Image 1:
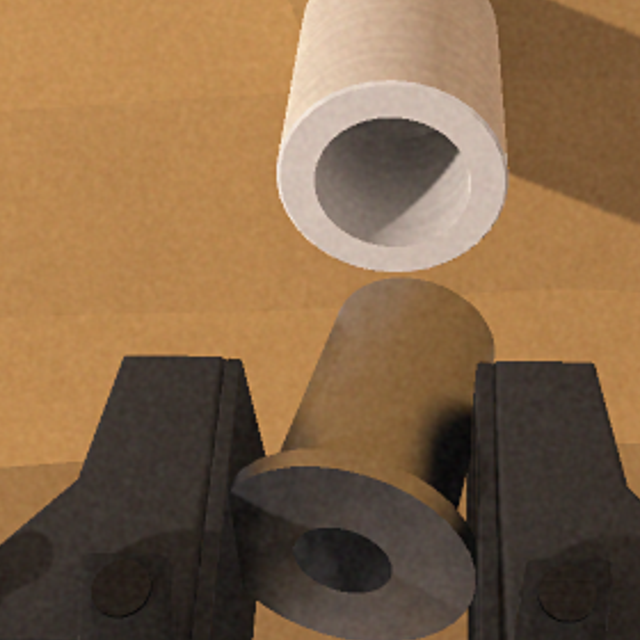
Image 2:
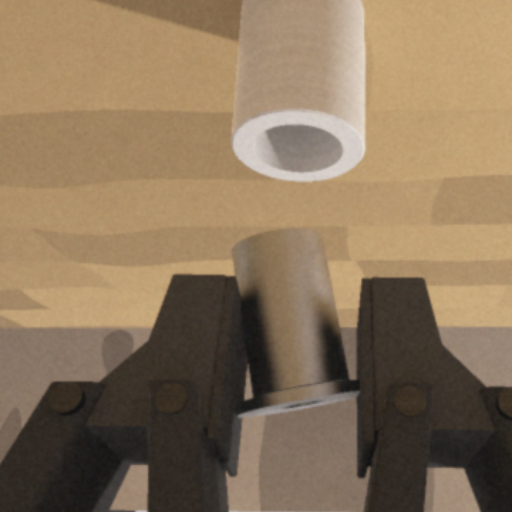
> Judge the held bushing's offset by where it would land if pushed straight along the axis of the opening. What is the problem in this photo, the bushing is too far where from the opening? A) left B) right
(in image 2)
A
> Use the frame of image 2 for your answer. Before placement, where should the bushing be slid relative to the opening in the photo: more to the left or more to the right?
It should be slid more to the right.
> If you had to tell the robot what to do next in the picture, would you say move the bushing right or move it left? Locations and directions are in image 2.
I'd say move it right.
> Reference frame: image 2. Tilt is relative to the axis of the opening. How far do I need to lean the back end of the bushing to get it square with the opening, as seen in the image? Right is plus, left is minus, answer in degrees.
-11°
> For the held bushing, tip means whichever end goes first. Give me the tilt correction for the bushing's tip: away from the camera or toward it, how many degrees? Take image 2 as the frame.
Away from the camera, 3°
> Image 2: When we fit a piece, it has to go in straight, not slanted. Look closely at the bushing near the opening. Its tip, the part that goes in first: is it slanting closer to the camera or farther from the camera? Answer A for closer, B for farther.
A
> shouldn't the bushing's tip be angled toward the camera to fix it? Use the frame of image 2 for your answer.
no
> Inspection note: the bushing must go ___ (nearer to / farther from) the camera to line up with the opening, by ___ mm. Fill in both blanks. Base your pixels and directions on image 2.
Farther from, 3.6 mm
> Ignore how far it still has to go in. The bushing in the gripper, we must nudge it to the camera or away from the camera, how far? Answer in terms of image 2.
Away from the camera, 3.6 mm.
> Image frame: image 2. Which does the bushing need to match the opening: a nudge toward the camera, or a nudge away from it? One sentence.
It needs a nudge away from the camera.
